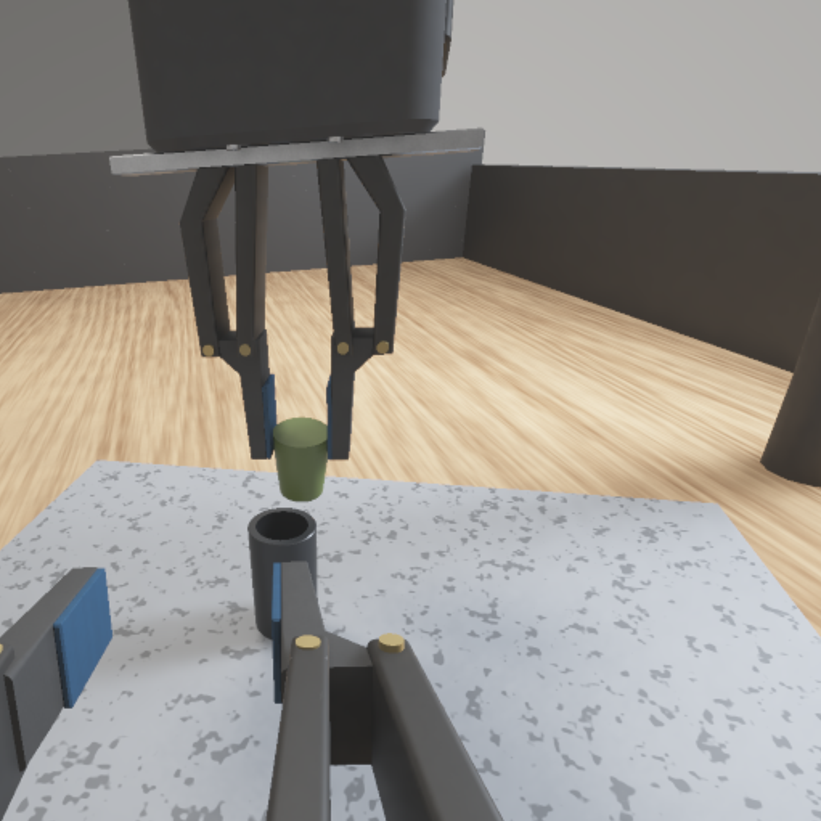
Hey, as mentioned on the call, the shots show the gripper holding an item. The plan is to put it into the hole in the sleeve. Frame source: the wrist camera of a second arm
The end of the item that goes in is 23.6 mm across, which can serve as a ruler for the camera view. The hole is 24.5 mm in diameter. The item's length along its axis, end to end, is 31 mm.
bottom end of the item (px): [301, 488]
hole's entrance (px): [281, 525]
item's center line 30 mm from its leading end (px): [301, 434]
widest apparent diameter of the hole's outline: 53 px
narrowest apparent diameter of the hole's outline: 29 px
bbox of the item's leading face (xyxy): [279, 476, 323, 502]
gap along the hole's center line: 12.7 mm
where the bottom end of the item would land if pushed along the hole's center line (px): [302, 511]
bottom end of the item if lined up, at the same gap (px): [280, 501]
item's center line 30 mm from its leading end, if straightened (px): [299, 430]
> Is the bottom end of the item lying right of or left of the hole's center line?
right
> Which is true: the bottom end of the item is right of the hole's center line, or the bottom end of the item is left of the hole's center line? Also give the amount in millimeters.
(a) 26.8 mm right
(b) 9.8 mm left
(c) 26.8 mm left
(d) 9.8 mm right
d
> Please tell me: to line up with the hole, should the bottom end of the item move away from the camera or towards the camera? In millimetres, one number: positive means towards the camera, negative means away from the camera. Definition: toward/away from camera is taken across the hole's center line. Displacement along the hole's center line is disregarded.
+11.0
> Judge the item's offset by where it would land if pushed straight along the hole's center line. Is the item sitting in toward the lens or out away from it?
out
